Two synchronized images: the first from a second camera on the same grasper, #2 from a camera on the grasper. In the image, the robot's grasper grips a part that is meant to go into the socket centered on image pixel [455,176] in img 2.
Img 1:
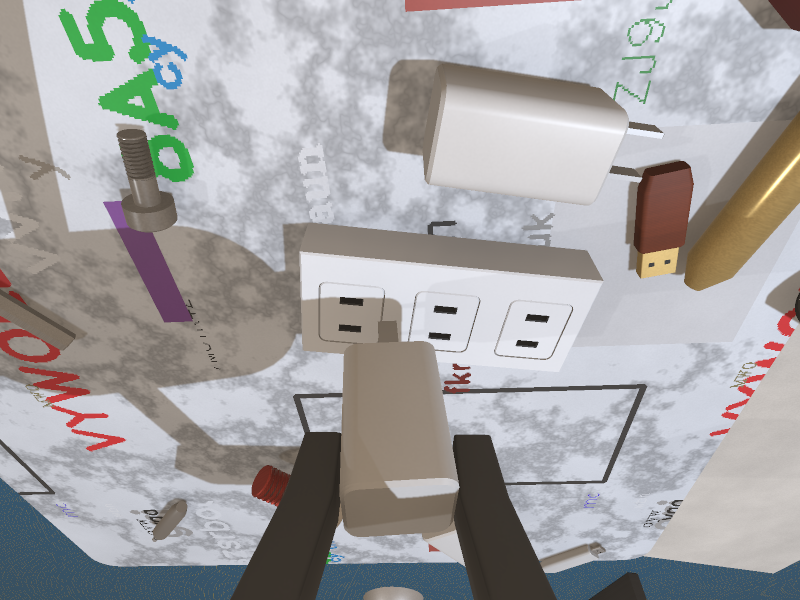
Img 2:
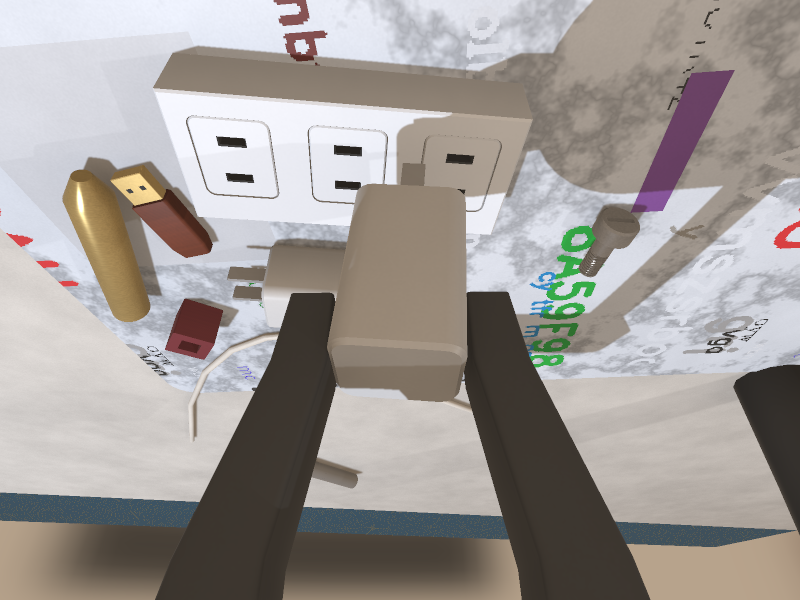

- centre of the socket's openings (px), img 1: (350, 315)
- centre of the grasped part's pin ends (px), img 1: (387, 335)
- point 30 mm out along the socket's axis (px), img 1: (341, 380)
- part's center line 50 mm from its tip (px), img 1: (396, 467)
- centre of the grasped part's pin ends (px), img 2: (413, 182)
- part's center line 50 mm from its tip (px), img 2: (400, 328)
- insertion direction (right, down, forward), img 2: [-0.01, -0.81, 0.59]
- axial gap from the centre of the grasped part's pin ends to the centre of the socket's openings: 6.6 mm
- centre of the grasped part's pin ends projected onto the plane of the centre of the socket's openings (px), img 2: (413, 168)
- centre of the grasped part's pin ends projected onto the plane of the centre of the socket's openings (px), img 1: (387, 322)
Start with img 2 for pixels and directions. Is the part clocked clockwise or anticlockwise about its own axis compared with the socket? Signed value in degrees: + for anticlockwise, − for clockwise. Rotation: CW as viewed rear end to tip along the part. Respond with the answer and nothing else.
+5.5
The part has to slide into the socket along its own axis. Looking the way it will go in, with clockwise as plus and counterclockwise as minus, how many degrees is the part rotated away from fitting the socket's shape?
-5.5°
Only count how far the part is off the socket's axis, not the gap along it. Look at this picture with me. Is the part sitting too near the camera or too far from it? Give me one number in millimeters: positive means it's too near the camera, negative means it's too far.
+4.7 mm
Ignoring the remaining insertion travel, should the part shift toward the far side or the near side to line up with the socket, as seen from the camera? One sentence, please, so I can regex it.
It should shift toward the far side.
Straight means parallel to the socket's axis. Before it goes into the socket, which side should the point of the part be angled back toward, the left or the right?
It should be angled back toward the left.
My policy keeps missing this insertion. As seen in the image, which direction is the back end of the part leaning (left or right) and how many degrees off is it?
Left, 4.6 degrees
